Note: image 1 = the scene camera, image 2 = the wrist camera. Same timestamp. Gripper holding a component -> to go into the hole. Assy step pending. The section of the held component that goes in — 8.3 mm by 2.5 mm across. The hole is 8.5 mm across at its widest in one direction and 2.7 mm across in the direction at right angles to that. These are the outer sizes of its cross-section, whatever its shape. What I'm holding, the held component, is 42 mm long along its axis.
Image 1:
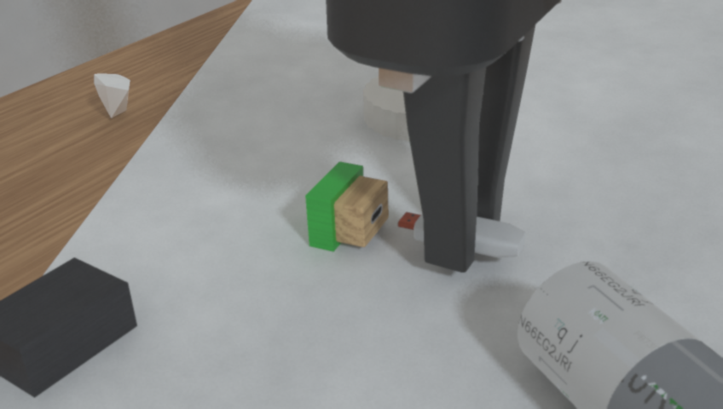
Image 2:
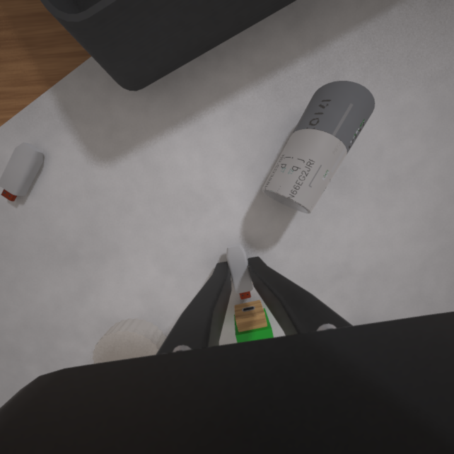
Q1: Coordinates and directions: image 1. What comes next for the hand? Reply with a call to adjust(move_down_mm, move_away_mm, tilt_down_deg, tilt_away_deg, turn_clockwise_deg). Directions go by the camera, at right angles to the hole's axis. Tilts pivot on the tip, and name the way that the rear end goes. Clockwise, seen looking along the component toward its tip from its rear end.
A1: adjust(-0.1, 0.0, 0, 0, 0)
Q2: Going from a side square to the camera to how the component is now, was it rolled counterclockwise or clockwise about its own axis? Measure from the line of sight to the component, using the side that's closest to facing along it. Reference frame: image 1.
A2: Counterclockwise
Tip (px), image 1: (401, 219)
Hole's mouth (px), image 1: (376, 213)
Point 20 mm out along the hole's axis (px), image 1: (430, 224)
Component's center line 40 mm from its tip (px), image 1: (515, 242)
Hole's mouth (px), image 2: (248, 308)
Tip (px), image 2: (245, 297)
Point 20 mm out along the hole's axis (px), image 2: (242, 285)
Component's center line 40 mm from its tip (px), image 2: (234, 248)
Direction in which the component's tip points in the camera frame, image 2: [0.22, 0.96, 0.18]
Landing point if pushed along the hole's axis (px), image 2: (248, 308)
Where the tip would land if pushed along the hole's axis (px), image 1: (376, 213)
